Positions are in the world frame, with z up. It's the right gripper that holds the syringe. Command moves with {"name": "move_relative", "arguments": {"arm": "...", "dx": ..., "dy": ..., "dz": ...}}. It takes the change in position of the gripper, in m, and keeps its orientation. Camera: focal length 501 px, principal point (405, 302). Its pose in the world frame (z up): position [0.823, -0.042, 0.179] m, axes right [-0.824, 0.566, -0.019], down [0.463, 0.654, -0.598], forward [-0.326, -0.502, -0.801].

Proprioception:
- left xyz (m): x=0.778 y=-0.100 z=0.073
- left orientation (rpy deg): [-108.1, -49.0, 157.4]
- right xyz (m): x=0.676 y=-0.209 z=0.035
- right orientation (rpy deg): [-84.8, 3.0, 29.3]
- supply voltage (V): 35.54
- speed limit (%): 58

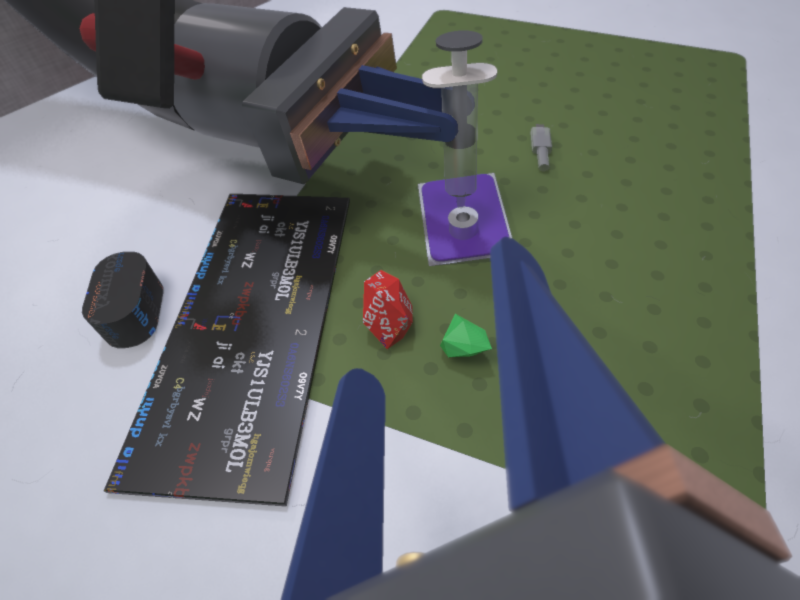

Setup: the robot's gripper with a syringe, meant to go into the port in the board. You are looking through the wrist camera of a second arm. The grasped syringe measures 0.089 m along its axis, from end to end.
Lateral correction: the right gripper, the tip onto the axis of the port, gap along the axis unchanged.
{"name": "move_relative", "arguments": {"arm": "right", "dx": 0.000, "dy": 0.001, "dz": 0.000}}
